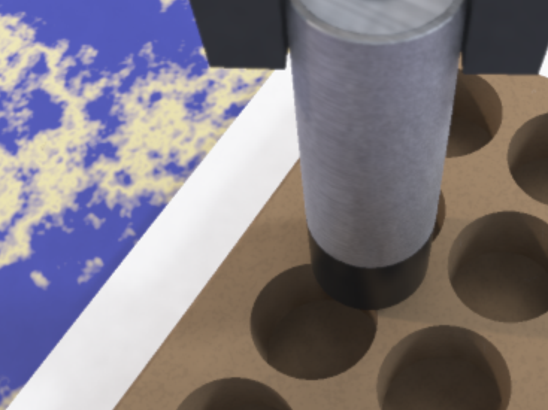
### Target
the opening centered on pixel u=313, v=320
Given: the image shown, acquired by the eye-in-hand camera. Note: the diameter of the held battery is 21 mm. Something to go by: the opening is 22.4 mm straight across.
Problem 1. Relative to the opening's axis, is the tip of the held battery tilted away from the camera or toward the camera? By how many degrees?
0°

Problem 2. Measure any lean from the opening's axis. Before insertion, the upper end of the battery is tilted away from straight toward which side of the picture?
Right

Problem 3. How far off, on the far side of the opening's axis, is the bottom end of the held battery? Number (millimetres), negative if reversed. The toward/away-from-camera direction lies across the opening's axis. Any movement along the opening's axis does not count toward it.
+9.1

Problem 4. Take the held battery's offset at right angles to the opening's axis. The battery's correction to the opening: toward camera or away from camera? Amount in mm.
Toward camera, 9.1 mm.

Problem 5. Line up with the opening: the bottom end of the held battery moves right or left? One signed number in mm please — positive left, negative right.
+12.2

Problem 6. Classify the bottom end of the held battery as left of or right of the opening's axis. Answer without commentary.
right

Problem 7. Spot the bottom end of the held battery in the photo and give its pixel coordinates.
(369, 257)

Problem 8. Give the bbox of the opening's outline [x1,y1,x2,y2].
[250, 263, 377, 379]

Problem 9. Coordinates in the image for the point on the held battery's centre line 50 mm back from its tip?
(373, 84)

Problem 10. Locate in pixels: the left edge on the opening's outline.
(250, 332)

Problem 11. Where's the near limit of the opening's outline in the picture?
(326, 378)

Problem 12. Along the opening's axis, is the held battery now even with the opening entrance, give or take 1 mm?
yes

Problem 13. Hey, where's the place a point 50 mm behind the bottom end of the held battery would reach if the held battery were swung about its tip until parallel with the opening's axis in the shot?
(345, 91)

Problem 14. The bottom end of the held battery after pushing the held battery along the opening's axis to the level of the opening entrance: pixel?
(370, 259)

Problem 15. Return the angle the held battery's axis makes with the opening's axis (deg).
4°
